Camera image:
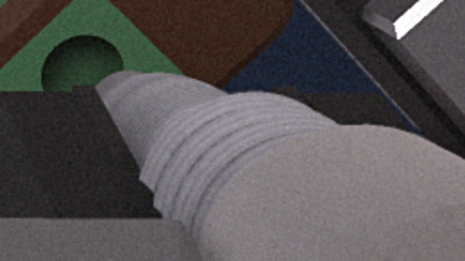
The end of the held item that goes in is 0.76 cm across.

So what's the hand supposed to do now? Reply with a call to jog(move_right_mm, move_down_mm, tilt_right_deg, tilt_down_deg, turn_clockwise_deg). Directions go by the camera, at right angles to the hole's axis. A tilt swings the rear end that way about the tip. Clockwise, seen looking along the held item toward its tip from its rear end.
jog(-0.8, -0.4, -1, 1, 0)
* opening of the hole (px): (82, 74)
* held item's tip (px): (118, 103)
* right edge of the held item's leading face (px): (149, 103)
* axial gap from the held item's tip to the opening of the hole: 0.0082 m
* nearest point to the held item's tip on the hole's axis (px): (111, 99)
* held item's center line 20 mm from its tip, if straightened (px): (207, 178)
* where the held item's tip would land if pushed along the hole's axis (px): (89, 78)
